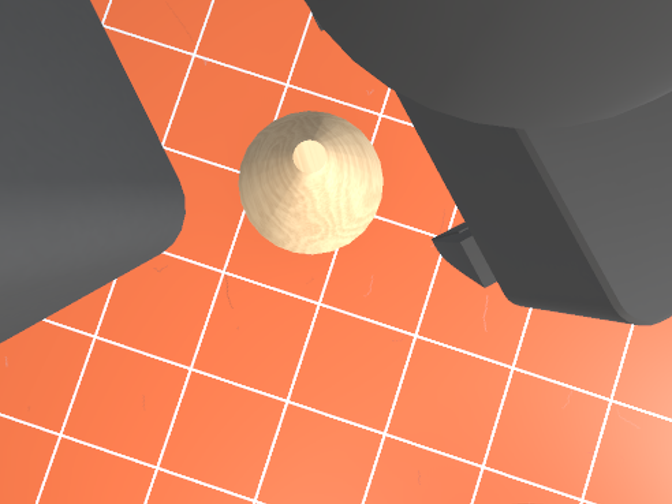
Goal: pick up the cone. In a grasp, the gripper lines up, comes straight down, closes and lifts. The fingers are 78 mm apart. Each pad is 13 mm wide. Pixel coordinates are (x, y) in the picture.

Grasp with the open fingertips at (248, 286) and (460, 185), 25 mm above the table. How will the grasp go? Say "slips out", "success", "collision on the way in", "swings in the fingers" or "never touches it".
never touches it
